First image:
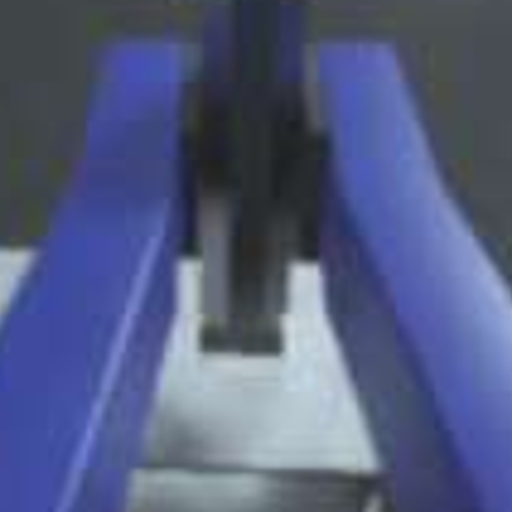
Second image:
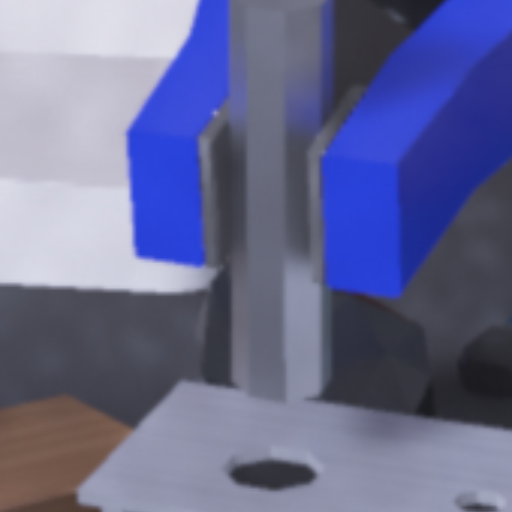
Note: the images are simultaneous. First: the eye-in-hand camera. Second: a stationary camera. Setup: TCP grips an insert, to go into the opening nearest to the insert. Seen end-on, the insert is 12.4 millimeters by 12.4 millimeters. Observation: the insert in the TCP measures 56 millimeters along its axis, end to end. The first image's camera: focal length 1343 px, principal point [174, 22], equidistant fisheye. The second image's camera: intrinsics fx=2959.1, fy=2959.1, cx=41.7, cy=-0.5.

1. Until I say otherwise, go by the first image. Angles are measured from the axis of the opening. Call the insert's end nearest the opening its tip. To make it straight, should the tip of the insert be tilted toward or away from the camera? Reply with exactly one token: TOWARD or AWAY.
AWAY

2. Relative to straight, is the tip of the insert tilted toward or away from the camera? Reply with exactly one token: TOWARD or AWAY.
TOWARD

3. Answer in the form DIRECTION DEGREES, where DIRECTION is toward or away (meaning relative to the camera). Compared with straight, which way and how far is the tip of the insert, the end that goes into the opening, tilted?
toward 4

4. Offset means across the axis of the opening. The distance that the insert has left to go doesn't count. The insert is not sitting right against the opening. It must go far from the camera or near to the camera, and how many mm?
Far from the camera, by 2.4 mm.

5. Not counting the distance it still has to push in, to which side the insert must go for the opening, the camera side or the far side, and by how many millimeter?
To the far side, 2.4 mm.

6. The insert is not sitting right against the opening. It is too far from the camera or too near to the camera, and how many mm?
Too near to the camera, by 2.4 mm.

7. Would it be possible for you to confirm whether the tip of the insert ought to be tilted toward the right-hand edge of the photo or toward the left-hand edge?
It ought to be tilted toward the left-hand edge.

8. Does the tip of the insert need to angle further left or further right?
Further left
